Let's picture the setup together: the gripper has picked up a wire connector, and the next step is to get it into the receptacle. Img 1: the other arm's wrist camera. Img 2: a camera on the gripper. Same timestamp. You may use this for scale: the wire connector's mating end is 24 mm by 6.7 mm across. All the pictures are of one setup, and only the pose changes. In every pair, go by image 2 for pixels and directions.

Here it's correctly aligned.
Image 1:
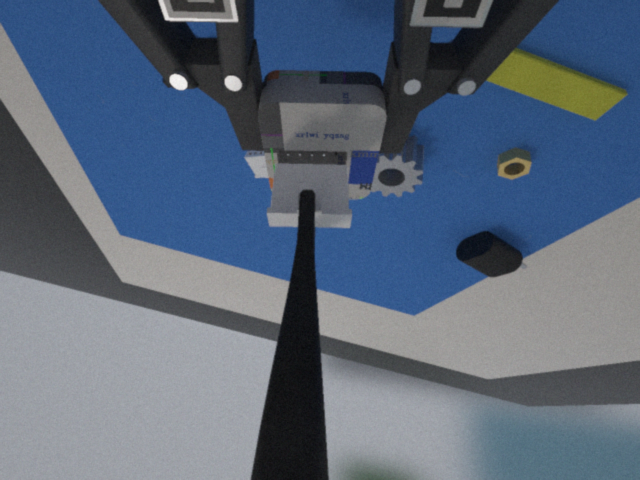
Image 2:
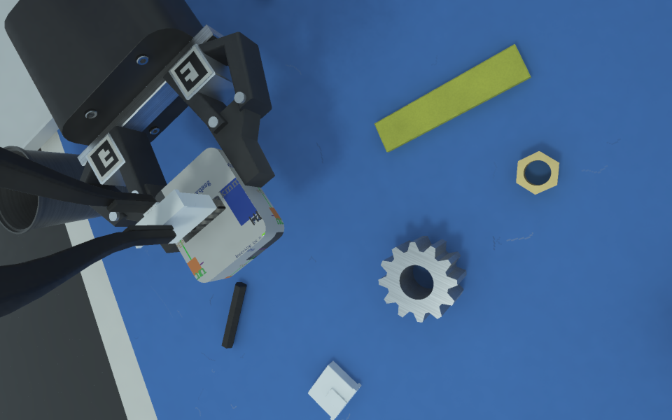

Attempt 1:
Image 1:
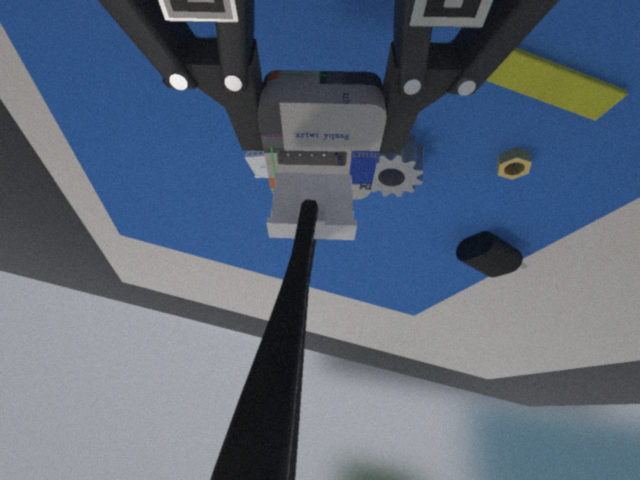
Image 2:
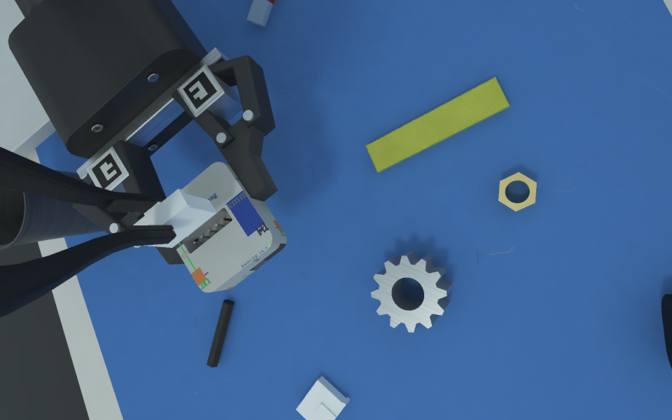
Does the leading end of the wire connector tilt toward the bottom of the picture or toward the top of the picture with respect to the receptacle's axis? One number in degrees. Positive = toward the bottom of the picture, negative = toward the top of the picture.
+2
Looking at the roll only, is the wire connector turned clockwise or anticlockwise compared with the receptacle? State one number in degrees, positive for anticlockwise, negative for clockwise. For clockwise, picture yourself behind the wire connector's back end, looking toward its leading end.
-1
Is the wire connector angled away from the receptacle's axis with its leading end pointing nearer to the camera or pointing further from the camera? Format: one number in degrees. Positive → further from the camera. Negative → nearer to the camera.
-2
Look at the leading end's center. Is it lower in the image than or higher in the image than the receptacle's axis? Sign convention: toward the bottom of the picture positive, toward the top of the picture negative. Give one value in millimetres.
-2
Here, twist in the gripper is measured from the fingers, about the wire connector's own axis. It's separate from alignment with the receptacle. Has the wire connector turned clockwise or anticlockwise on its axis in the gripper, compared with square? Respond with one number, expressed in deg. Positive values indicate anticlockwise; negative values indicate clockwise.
0
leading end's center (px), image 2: (190, 224)
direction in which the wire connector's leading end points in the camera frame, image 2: [0.28, 0.13, 0.95]

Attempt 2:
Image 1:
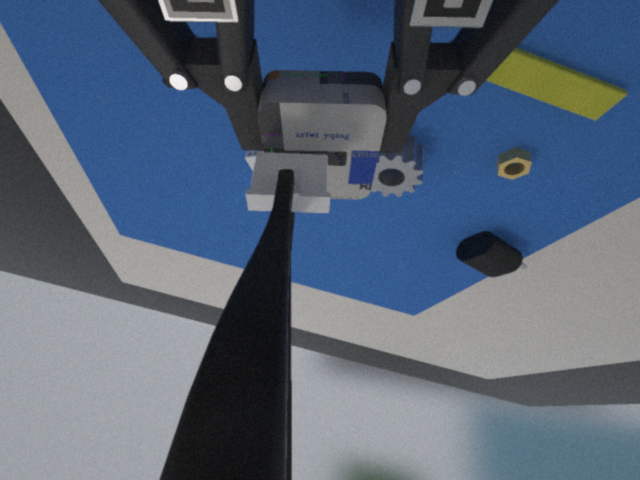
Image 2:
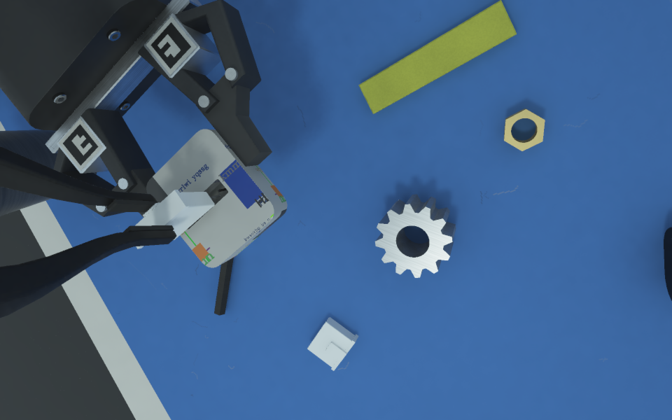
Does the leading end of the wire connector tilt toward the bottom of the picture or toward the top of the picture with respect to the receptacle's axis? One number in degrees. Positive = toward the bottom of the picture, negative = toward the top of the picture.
+6
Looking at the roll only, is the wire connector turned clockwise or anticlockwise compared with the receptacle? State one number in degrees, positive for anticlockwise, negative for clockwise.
-2
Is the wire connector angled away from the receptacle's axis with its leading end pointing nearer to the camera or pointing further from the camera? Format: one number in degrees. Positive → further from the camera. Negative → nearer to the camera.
-2
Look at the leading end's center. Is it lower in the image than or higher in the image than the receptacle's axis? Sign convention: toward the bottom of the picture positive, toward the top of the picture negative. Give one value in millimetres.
+3
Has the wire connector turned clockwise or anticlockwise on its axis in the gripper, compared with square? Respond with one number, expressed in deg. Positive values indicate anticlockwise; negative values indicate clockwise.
0
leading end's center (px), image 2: (189, 216)
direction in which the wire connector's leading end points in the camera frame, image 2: [0.27, -0.05, 0.96]

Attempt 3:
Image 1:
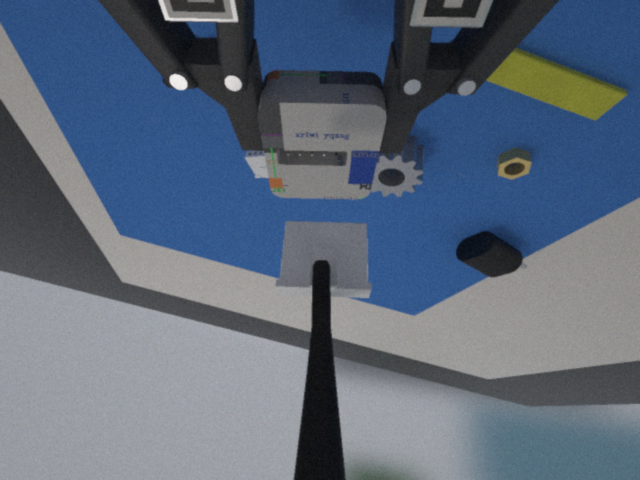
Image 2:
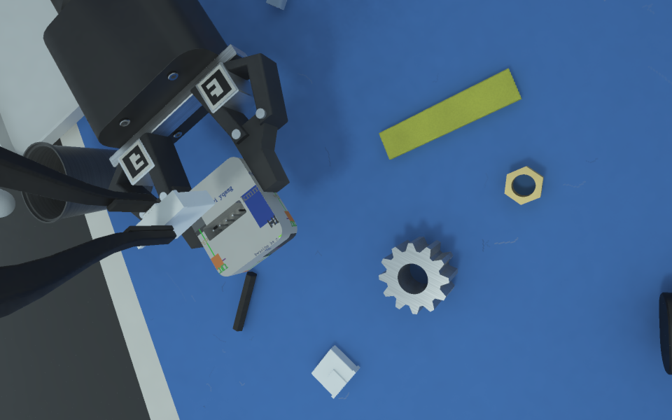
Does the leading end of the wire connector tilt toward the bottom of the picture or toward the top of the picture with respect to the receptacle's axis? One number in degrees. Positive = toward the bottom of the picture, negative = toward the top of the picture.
-4
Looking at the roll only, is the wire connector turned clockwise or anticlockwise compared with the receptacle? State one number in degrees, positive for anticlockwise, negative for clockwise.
+2
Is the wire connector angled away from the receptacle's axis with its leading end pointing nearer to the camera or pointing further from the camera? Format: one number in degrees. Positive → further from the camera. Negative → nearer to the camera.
+1
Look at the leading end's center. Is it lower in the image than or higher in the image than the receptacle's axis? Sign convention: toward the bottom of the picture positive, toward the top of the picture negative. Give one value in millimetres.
-3
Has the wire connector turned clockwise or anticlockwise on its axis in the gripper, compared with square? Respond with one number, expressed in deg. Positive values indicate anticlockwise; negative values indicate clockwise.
0
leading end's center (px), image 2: (191, 214)
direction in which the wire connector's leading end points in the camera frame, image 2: [0.32, -0.09, 0.94]
